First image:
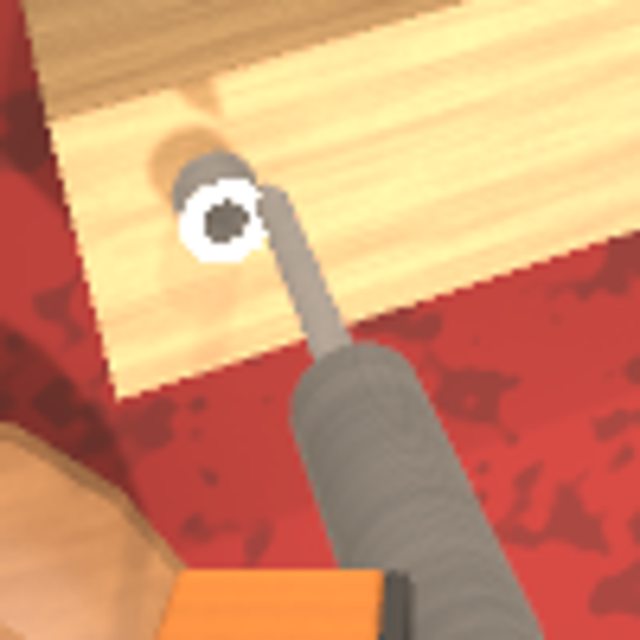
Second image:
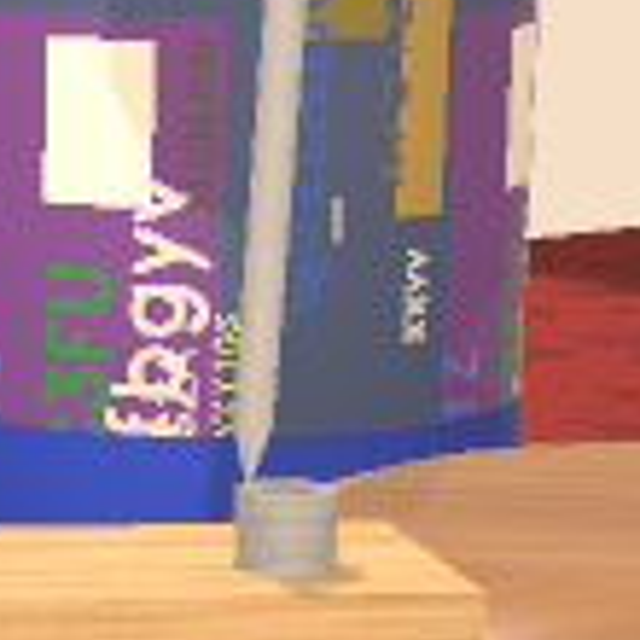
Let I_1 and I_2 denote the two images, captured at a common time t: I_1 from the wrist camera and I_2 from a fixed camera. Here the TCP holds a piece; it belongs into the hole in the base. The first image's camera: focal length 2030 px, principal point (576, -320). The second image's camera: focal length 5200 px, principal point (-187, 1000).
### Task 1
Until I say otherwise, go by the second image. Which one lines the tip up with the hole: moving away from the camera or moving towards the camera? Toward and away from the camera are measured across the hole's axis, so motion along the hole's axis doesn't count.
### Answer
Away

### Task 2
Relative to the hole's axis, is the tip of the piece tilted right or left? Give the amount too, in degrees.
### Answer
Left, 2°

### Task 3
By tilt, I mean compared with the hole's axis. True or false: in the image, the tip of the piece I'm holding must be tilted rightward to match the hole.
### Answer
True

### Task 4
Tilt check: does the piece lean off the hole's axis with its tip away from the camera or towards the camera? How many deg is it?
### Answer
Away, 5°

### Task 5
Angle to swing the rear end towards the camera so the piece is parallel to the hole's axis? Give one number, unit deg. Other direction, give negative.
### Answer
-5

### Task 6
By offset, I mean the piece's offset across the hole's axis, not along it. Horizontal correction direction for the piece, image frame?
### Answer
right
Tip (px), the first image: (264, 184)
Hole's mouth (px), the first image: (225, 222)
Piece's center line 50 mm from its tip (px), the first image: (433, 594)
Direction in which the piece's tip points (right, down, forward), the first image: [-0.30, -0.13, 0.95]
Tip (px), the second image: (248, 481)
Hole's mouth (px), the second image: (287, 488)
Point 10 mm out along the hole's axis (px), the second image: (294, 318)
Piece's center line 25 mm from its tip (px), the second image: (282, 50)
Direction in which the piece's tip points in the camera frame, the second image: [-0.04, 0.93, 0.37]
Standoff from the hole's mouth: 1.0 mm
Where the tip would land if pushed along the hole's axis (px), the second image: (247, 497)
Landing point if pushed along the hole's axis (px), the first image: (261, 178)

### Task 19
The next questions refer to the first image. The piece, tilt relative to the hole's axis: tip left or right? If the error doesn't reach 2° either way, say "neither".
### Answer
neither
